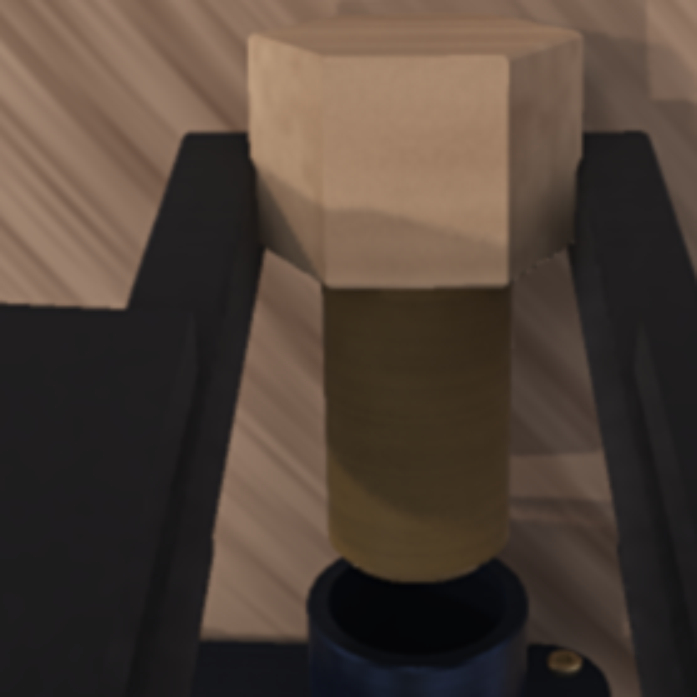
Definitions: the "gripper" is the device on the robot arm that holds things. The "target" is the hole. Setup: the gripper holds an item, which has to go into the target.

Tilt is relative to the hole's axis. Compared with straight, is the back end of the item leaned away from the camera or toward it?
Away from the camera
